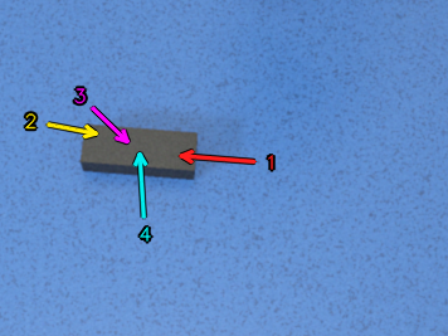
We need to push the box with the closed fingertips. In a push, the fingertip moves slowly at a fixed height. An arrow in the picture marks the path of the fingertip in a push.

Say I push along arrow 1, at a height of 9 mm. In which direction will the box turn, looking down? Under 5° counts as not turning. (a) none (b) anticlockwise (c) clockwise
a
